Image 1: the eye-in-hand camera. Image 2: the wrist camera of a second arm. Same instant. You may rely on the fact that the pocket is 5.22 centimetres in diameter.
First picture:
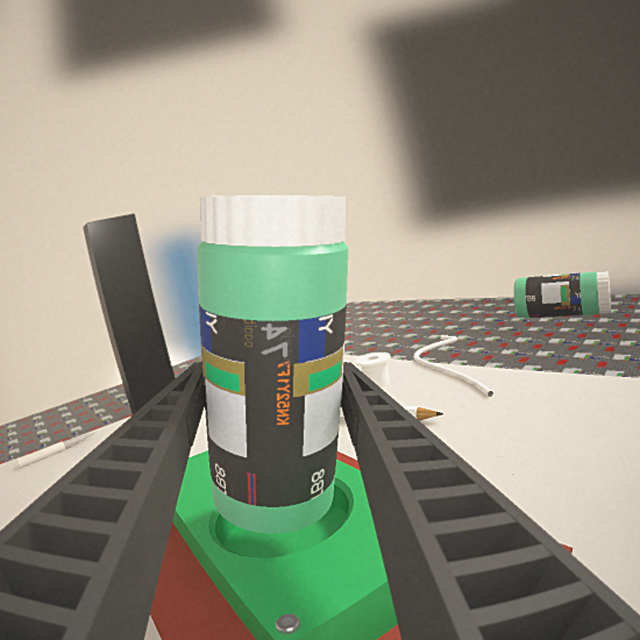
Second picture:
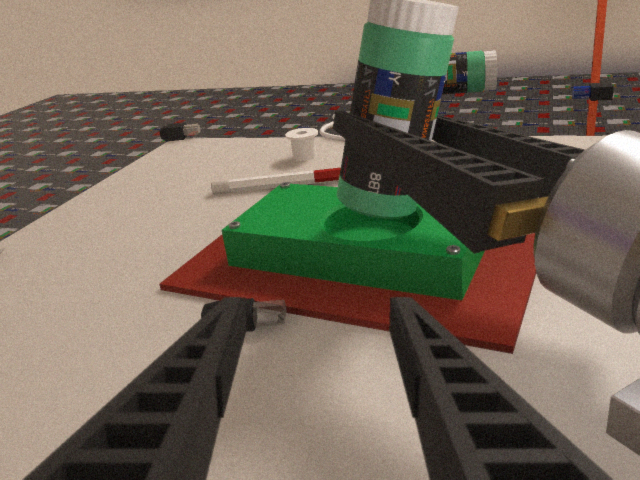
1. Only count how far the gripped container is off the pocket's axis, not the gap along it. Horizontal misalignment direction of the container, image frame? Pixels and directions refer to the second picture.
right
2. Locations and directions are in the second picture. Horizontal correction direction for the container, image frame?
left
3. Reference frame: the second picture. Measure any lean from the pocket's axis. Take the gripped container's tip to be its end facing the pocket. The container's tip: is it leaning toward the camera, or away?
toward
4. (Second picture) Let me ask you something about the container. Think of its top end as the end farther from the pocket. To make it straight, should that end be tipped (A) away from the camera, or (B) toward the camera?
B
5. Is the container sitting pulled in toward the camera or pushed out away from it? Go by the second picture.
Pulled in toward the camera, 5.0 mm.
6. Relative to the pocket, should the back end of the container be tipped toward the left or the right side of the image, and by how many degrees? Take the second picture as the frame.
Toward the left side, 14 degrees
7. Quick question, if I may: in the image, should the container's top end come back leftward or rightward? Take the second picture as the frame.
It should come back 14° leftward.
